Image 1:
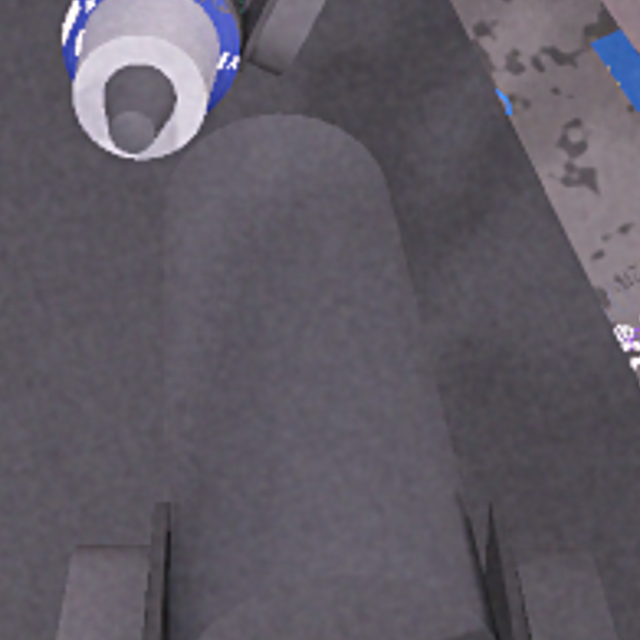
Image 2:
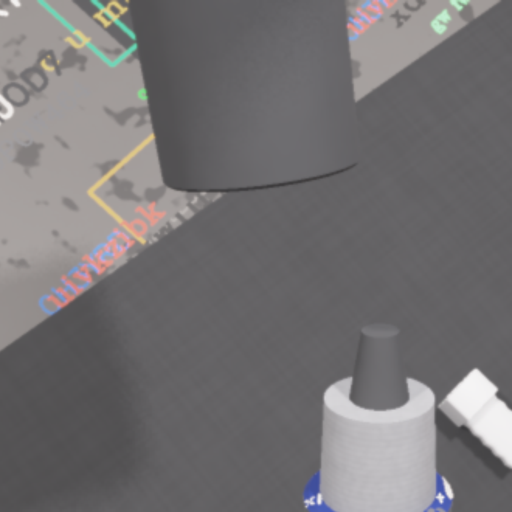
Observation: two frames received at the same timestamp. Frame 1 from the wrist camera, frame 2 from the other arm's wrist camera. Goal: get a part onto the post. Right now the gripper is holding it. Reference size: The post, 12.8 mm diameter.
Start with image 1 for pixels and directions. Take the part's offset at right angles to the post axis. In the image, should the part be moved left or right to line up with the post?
Left
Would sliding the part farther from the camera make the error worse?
No
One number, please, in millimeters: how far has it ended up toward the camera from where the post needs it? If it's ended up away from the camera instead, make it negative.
+3 mm
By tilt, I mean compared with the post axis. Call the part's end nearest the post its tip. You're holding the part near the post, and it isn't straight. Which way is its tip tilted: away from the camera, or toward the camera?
toward
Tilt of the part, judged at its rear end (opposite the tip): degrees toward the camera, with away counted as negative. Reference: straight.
-3°
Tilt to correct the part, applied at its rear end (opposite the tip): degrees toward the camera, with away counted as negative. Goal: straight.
3°
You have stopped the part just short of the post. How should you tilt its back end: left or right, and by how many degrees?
Left, 5°
